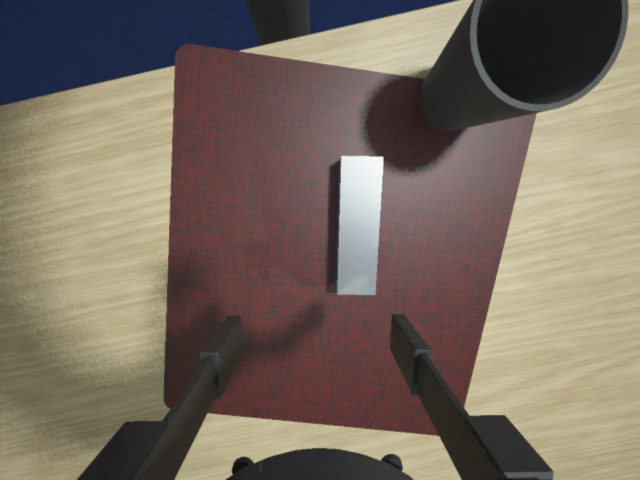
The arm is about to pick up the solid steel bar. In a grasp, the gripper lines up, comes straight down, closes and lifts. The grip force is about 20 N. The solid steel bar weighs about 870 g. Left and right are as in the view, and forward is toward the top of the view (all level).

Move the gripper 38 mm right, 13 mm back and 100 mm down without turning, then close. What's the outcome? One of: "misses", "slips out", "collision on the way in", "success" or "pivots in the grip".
pivots in the grip

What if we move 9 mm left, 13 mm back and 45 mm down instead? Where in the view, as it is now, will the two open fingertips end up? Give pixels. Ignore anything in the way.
(247, 320) and (362, 318)

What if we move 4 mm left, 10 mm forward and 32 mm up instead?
(213, 349) and (400, 347)

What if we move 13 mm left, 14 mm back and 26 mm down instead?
(235, 334) and (362, 332)

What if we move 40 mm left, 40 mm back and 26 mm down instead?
(199, 367) and (324, 365)

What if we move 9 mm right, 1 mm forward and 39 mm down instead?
(268, 306) and (388, 305)

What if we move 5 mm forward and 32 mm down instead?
(253, 305) and (378, 304)

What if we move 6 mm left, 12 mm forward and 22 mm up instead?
(216, 334) and (390, 332)

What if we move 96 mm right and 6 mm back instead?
(398, 341) and (543, 340)
